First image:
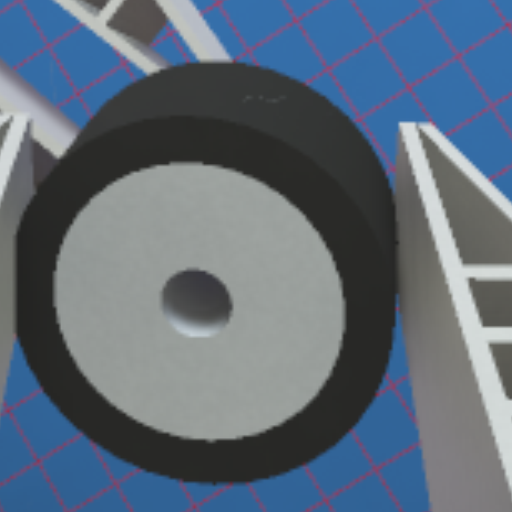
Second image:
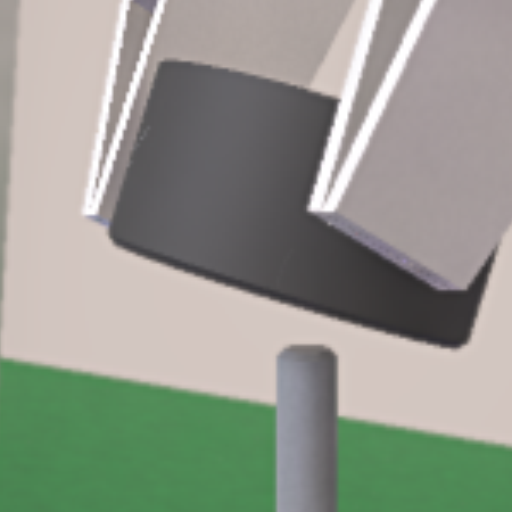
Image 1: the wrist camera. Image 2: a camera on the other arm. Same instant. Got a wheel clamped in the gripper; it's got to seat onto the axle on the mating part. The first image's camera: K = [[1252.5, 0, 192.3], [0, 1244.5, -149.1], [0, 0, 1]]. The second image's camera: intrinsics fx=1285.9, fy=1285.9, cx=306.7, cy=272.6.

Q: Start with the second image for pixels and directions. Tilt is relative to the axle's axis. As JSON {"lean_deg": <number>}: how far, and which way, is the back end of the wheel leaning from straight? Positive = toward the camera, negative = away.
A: {"lean_deg": -6}
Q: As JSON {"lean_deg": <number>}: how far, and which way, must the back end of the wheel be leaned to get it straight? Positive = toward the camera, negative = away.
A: {"lean_deg": 6}
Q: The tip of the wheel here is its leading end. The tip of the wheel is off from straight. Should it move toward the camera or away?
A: away
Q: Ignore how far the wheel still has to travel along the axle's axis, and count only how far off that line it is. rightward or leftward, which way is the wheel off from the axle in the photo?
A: leftward
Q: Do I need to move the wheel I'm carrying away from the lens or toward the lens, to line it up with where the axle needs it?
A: I need to move it away from the lens.
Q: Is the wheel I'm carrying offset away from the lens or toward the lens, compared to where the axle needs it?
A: It's offset toward the lens.
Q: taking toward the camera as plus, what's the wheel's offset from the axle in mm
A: +1.5 mm
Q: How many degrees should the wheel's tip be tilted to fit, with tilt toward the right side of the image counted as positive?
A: 17°
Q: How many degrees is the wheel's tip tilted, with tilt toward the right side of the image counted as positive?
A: -17°
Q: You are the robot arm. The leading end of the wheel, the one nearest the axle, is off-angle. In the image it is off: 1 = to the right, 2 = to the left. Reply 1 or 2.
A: 2
